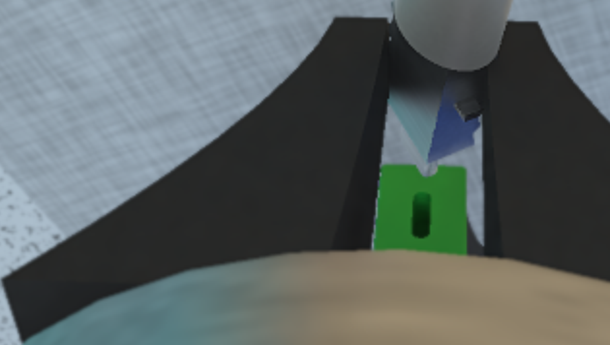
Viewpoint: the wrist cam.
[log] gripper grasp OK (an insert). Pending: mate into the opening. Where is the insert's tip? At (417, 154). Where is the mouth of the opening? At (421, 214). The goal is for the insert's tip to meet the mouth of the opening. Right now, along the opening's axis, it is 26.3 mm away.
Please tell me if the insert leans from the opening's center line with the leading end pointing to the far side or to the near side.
far side
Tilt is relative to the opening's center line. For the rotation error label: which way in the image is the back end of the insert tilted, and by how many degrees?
Right, 7°
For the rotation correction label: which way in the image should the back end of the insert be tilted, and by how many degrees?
Left, 7°
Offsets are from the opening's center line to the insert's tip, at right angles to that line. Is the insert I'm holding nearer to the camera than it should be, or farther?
It's nearer than it should be.
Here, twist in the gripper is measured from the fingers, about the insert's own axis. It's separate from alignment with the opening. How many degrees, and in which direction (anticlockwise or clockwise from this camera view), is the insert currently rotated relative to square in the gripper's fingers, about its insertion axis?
31°, anticlockwise
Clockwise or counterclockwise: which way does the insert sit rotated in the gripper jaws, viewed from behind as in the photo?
Counterclockwise
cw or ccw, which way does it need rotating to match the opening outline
cw
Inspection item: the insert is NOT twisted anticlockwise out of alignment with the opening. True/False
False
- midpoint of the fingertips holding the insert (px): (435, 54)
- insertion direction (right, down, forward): [-0.01, 0.69, 0.72]
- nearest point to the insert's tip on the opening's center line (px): (419, 116)
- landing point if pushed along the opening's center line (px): (419, 250)
